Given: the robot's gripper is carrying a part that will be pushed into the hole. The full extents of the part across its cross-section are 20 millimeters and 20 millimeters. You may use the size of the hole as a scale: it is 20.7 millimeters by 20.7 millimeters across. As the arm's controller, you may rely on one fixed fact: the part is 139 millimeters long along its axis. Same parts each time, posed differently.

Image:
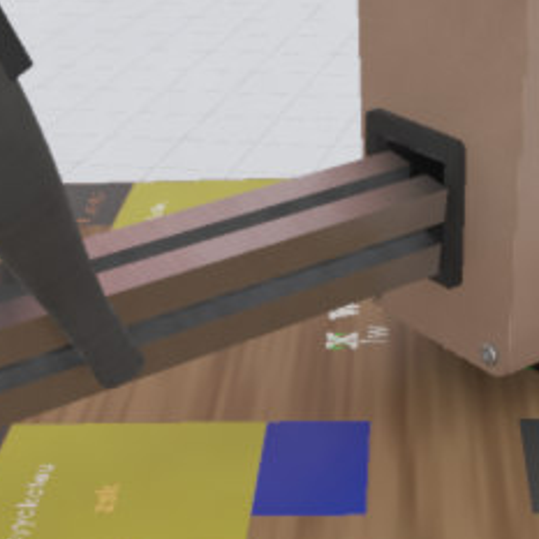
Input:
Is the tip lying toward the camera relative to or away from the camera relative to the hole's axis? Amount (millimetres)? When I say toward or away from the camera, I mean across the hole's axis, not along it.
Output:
4.8 mm toward
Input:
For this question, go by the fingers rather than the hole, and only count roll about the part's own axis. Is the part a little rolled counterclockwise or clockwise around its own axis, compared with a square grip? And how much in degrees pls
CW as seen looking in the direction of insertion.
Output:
0 degrees
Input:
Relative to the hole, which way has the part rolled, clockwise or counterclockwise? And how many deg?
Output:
8 degrees clockwise
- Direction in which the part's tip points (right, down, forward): [0.82, -0.38, 0.42]

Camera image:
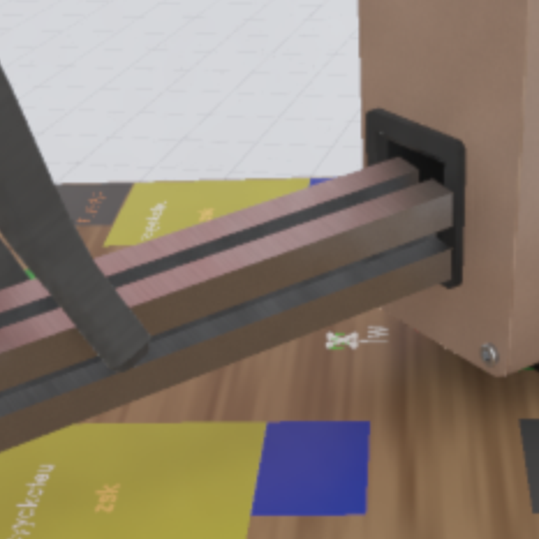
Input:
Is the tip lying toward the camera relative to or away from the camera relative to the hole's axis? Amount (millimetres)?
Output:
9.1 mm toward
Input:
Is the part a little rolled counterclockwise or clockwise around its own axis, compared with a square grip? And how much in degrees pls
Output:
30 degrees clockwise
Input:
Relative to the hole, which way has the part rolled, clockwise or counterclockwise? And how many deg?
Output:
5 degrees clockwise
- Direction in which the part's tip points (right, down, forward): [0.85, -0.40, 0.33]
